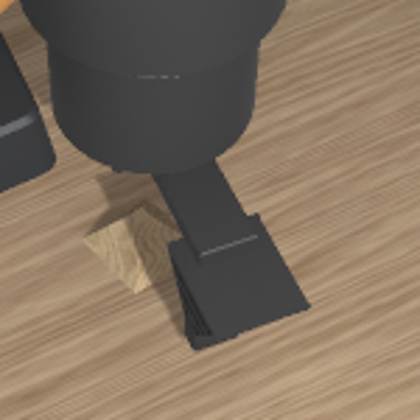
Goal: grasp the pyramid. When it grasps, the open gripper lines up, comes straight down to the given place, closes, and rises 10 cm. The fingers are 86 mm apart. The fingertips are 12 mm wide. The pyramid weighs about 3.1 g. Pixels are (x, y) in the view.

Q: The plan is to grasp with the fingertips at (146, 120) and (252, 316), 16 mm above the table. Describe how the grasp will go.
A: The fingers miss it, and close on air.
